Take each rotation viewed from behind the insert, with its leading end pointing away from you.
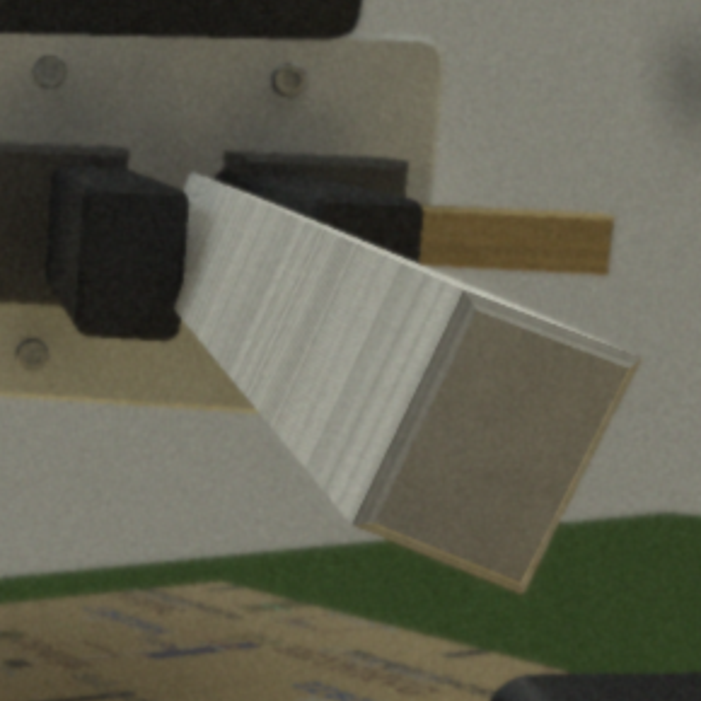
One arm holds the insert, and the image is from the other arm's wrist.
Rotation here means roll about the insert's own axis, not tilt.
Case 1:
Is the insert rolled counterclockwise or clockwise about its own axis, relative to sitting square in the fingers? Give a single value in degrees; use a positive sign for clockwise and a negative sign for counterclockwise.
-19
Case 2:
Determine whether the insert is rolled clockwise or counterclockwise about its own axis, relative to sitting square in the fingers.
Counterclockwise
